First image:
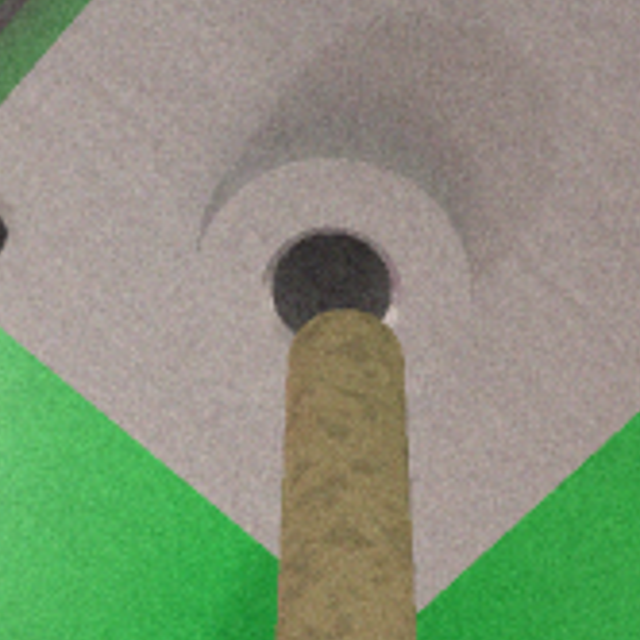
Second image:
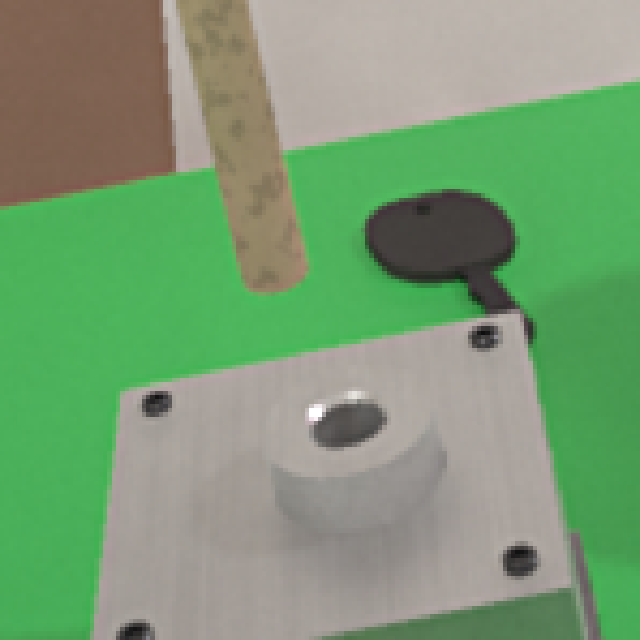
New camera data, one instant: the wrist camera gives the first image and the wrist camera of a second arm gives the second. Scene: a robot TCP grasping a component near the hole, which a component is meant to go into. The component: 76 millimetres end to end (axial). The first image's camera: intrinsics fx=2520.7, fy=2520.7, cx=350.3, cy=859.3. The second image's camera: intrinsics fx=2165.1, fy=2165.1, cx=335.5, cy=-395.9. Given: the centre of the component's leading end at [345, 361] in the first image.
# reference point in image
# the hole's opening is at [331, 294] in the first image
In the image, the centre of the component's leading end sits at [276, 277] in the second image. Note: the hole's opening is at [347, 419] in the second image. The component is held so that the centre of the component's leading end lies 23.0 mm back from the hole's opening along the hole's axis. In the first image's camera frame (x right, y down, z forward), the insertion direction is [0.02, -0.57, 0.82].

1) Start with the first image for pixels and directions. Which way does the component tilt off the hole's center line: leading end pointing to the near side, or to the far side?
Near side
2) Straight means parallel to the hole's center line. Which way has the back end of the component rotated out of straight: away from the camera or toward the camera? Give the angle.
Away from the camera, 1.7°
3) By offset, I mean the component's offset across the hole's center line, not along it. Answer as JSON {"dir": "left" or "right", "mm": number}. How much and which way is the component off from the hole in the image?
{"dir": "right", "mm": 1.3}
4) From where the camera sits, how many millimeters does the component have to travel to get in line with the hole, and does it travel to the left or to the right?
1.3 mm, to the left
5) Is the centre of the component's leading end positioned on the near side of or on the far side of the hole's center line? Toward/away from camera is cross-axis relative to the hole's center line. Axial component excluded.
Near side
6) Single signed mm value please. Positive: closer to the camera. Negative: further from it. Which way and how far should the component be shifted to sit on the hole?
-4.4
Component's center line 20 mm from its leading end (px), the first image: [346, 494]
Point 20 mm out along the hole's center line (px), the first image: [325, 398]
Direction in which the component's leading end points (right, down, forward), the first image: [0.00, -0.60, 0.80]
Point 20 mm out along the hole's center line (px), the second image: [313, 283]
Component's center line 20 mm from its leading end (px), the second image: [242, 132]
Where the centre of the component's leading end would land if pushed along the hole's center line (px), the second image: [315, 434]
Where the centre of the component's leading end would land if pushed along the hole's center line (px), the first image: [350, 243]
